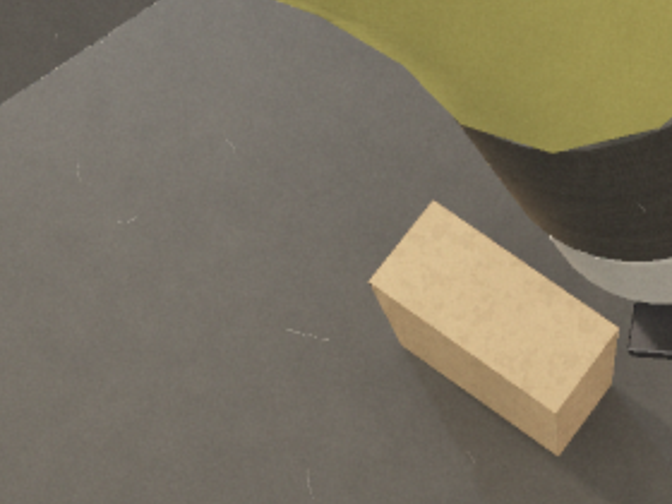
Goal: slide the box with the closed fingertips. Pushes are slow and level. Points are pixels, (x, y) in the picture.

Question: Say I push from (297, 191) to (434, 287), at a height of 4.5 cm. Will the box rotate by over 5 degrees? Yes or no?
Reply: No

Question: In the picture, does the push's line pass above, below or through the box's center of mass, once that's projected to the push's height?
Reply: Through it

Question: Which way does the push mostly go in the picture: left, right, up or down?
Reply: right
